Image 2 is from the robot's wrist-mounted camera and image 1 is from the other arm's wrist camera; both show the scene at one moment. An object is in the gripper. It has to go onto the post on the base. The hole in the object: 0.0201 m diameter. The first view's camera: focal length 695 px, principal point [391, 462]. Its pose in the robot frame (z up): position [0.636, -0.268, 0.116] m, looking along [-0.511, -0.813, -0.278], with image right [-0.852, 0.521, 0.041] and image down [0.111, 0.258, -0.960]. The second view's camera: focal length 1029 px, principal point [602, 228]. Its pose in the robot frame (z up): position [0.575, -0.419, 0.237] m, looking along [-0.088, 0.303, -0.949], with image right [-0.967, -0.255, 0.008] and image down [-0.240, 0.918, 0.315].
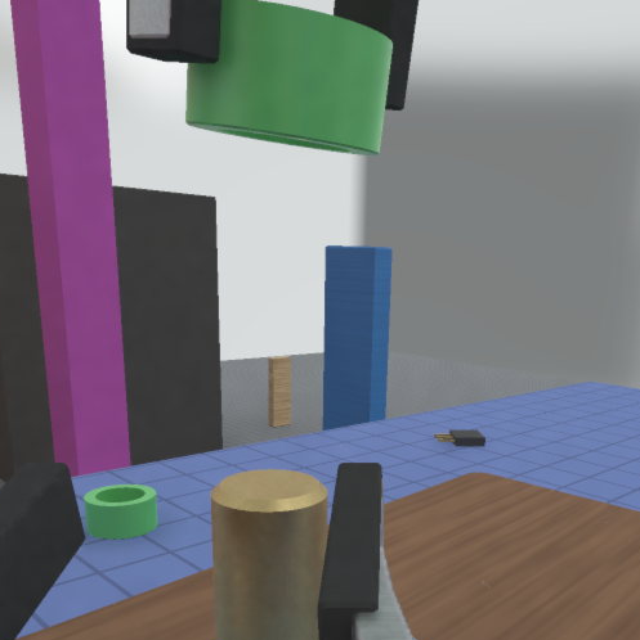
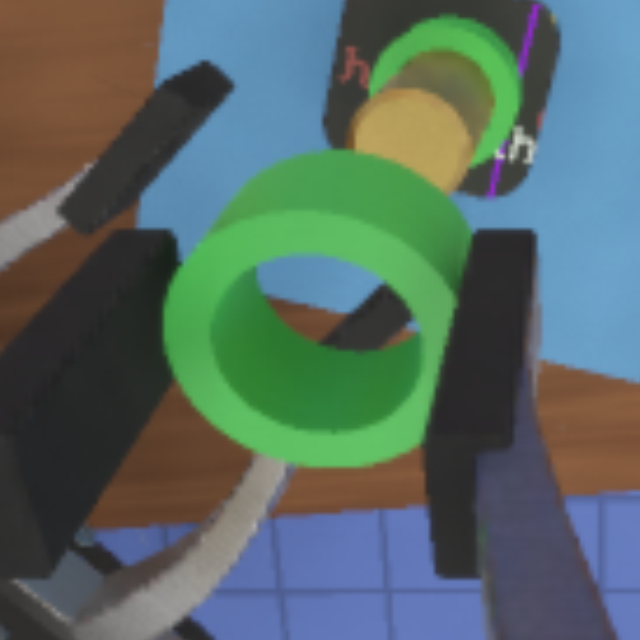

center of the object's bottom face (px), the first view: [284, 140]
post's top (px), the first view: [270, 483]
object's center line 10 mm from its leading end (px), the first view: [290, 66]
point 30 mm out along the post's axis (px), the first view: [268, 303]
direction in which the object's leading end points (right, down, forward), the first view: [-0.14, 0.92, 0.36]
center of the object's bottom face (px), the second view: [350, 273]
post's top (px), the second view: [406, 151]
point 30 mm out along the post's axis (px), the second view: [367, 207]
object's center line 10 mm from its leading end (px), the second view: [329, 321]
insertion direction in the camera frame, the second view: [-0.01, -0.32, 0.95]
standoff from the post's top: 54.1 mm
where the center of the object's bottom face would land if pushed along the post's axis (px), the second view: [426, 151]
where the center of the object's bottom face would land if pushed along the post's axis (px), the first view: [285, 480]
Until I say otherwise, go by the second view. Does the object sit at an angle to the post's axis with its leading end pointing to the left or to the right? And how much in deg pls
0°
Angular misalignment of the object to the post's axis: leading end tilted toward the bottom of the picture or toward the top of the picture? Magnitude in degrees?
8° up
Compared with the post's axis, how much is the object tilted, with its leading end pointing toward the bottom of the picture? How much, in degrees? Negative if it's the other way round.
-8
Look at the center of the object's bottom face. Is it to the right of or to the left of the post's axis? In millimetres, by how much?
3.2 mm right
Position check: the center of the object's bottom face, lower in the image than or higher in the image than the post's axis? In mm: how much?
0.0 mm
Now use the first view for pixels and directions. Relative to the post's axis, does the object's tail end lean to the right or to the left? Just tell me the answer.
right
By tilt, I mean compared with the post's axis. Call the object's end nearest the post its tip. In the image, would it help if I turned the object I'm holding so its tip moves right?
Yes
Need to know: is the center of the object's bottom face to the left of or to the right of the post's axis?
right
